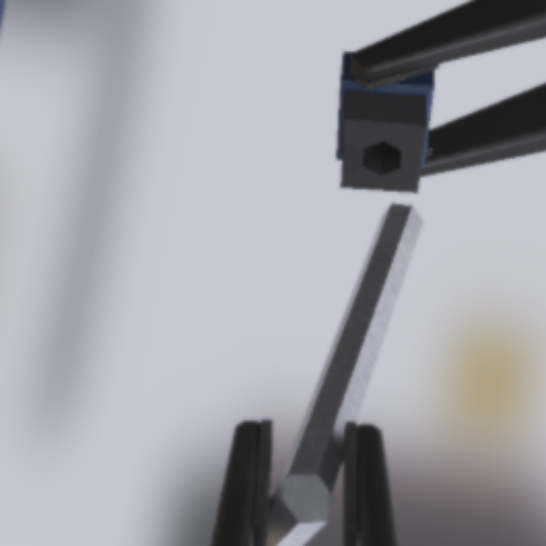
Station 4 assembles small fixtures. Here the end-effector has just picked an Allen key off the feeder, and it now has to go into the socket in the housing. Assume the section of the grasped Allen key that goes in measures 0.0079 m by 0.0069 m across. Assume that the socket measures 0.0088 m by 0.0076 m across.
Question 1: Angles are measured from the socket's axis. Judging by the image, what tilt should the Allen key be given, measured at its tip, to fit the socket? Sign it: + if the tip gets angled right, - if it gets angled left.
-12°
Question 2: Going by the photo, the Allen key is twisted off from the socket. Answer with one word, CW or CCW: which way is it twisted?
CW
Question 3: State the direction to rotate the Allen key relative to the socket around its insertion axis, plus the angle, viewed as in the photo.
counterclockwise, 23°
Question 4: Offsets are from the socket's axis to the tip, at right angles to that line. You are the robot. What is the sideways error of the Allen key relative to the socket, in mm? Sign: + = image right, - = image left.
+4 mm
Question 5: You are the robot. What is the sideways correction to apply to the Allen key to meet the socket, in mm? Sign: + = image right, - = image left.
-4 mm
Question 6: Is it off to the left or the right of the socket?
right
